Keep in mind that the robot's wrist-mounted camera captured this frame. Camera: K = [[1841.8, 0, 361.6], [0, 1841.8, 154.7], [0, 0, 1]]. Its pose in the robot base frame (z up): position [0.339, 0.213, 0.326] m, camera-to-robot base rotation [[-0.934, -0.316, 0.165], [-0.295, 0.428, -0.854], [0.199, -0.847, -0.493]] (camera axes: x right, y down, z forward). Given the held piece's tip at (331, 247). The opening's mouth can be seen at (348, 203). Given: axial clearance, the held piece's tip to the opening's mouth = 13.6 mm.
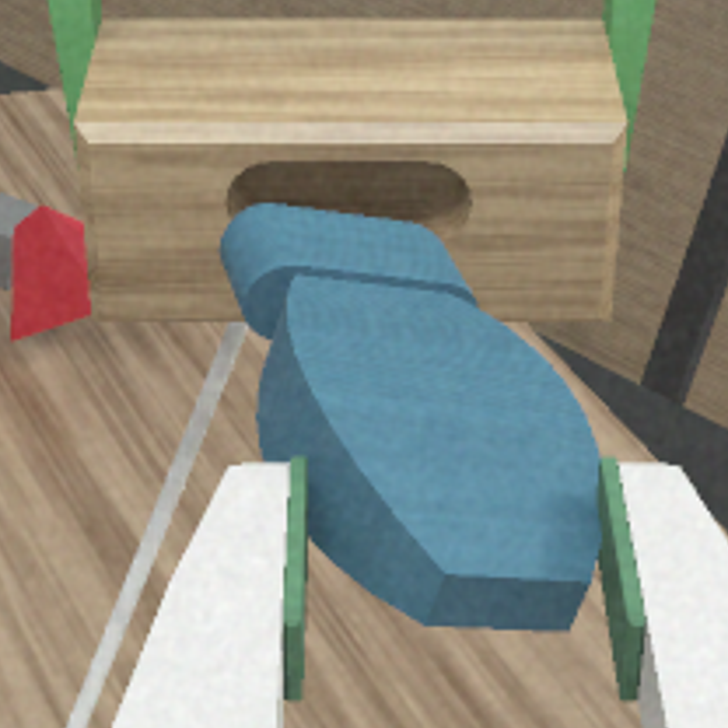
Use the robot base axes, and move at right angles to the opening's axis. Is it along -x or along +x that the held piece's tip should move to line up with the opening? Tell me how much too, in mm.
2.3 mm -x
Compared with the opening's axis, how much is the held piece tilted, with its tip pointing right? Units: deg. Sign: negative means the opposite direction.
-16
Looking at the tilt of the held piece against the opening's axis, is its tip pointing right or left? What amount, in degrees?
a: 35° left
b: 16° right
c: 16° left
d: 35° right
c
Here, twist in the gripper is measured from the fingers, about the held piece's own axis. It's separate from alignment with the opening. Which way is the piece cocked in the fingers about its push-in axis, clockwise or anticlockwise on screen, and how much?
clockwise, 18°
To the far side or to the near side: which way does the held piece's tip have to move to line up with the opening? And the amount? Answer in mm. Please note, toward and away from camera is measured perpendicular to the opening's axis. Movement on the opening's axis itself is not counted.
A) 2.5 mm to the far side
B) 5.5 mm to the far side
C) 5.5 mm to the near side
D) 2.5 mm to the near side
A
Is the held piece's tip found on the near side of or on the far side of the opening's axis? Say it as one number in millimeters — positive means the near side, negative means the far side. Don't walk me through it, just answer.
2.5
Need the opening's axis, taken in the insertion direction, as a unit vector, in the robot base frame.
[0.30, -0.95, 0.01]
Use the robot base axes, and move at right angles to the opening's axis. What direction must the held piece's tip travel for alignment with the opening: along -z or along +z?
-z
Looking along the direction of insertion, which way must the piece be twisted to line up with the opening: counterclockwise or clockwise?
counterclockwise
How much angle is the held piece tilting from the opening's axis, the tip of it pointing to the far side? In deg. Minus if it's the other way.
1
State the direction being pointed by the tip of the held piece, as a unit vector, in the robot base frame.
[0.54, -0.84, -0.06]
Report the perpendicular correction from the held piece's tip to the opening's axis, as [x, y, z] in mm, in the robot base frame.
[-2.3, -0.7, -2.1]
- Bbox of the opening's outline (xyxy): [227, 161, 470, 244]
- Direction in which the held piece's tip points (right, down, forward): [-0.27, -0.48, 0.83]
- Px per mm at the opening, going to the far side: 6.8
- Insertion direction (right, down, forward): [0.00, -0.51, 0.86]
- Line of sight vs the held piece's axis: 36°
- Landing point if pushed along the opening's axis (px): (333, 186)
